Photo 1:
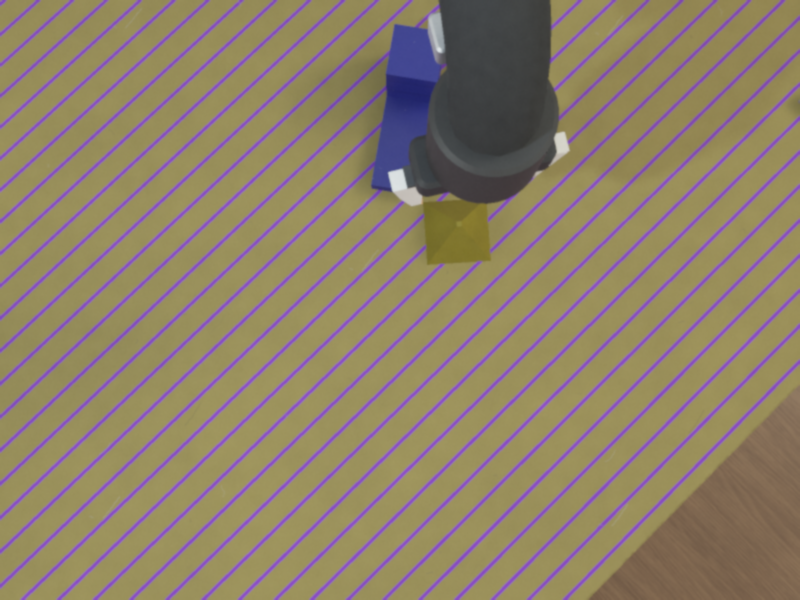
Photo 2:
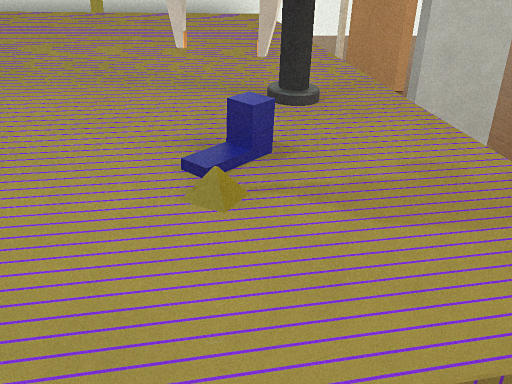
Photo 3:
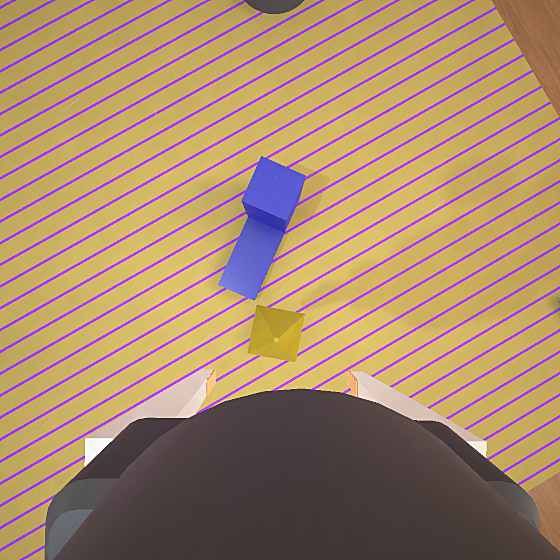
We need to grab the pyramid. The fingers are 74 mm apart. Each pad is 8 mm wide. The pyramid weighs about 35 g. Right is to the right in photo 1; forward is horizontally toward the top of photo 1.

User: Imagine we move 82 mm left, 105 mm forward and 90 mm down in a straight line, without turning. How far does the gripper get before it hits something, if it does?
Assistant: About 148 mm
